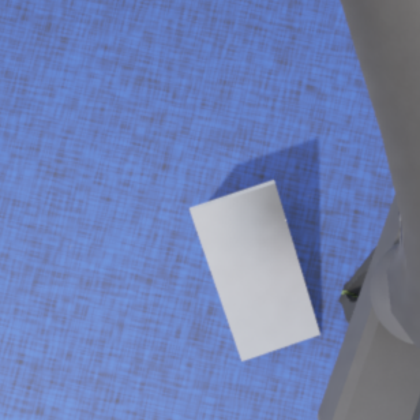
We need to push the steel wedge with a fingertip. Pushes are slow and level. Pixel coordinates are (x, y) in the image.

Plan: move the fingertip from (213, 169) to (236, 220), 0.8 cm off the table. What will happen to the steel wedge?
It slides along with almost no turn.
